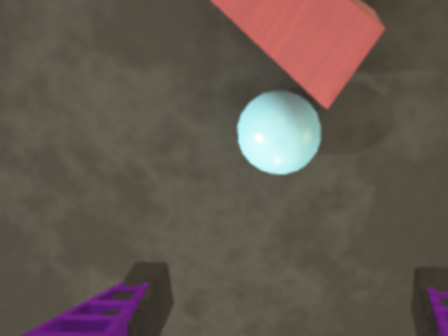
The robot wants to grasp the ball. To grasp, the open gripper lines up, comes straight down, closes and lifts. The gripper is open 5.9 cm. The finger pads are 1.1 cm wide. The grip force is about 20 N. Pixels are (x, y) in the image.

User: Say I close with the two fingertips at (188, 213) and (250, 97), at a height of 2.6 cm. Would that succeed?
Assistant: No.
